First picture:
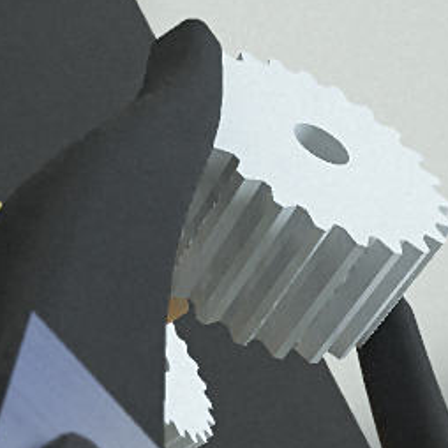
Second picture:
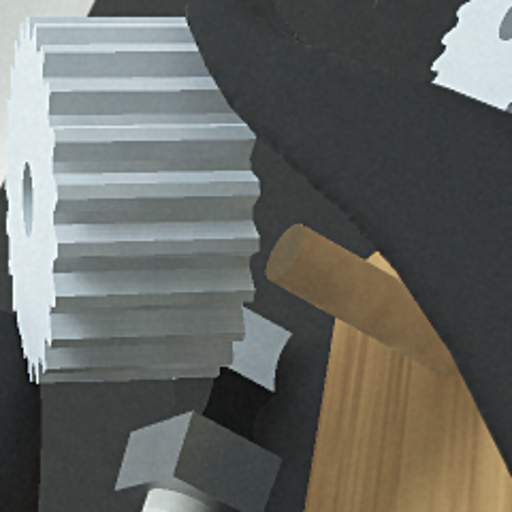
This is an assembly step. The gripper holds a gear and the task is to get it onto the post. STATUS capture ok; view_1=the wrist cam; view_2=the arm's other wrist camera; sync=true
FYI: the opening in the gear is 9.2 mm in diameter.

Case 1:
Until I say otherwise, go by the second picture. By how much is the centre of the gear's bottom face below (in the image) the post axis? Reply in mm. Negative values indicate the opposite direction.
-0.9

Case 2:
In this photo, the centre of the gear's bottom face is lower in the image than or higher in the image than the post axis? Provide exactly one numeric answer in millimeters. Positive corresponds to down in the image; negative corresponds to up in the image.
-0.9

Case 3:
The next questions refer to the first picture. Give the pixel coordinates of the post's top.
(173, 289)

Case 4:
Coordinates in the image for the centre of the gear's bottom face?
(250, 250)

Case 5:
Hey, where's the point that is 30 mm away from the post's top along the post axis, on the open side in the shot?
(335, 183)

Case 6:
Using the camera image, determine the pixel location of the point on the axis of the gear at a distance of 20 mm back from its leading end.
(316, 151)

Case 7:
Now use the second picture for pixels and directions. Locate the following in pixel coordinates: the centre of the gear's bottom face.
(200, 195)

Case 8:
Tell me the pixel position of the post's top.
(285, 252)

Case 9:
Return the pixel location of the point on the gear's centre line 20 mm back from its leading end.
(39, 199)

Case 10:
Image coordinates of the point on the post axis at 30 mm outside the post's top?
(80, 136)

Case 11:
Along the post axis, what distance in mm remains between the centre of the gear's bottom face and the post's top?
13.5 mm

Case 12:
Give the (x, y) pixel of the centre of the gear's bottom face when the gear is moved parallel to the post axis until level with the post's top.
(291, 247)

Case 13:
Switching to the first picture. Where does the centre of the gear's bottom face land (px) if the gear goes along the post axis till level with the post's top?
(178, 297)

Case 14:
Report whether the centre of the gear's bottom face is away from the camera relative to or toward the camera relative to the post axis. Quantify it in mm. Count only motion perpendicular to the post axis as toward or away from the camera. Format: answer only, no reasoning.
Toward, 0.2 mm
